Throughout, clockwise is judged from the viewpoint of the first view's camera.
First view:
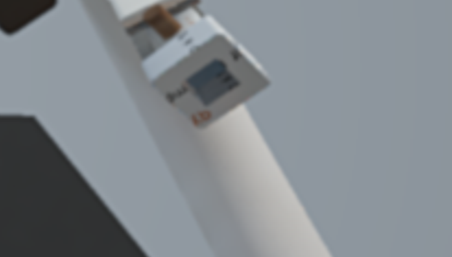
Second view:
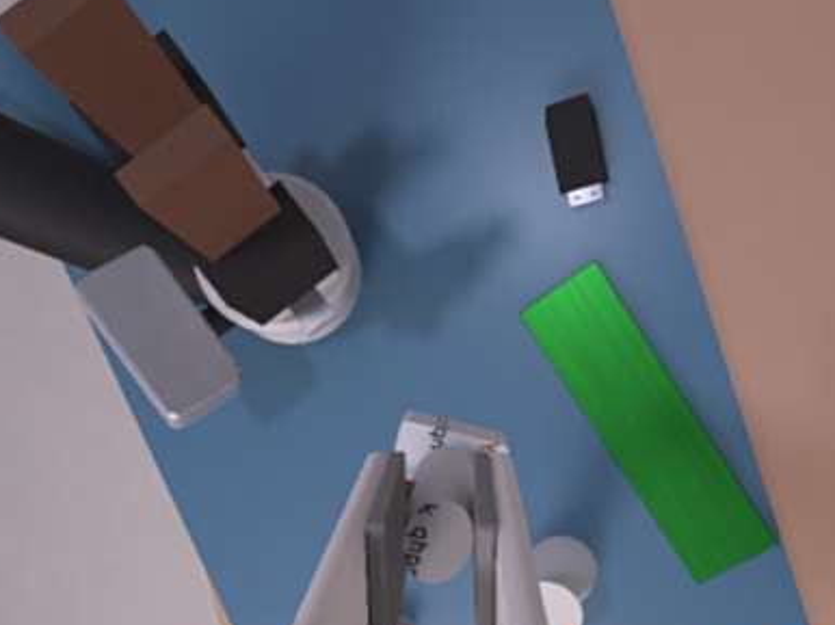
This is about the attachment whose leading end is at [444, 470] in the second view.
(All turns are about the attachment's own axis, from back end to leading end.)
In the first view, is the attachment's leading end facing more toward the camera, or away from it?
toward

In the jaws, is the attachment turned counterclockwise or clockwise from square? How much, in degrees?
14° counterclockwise
